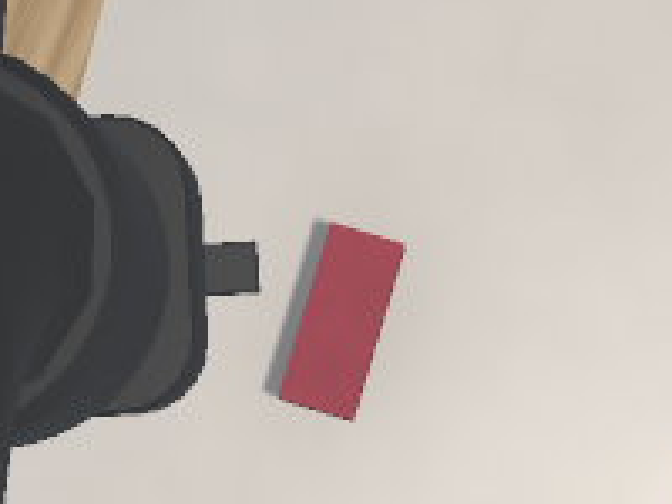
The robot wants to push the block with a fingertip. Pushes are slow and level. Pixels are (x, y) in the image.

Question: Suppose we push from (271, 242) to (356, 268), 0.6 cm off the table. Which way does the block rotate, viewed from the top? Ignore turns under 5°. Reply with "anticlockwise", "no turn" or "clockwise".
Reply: clockwise
